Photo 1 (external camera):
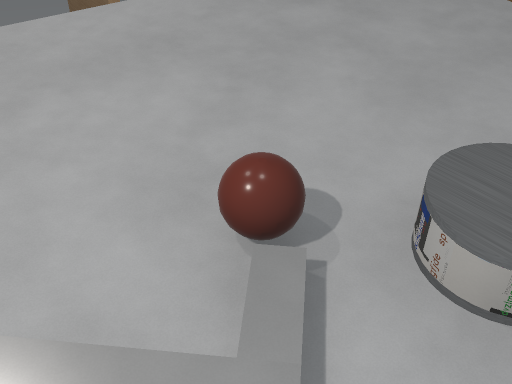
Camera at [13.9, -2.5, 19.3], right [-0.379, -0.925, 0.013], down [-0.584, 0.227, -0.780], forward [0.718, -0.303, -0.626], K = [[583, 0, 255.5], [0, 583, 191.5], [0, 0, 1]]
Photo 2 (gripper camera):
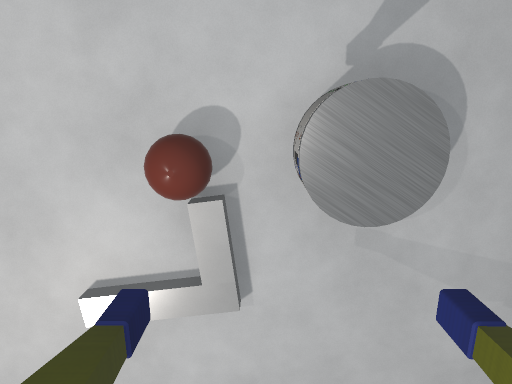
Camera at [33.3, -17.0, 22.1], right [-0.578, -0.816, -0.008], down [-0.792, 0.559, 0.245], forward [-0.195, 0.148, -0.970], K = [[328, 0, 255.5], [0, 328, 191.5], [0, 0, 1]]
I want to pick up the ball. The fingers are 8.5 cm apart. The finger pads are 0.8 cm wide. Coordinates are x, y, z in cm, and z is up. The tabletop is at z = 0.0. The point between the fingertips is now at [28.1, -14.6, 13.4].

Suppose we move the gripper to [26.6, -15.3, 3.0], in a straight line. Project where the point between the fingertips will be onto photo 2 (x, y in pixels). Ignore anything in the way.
[299, 218]

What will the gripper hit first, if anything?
The can
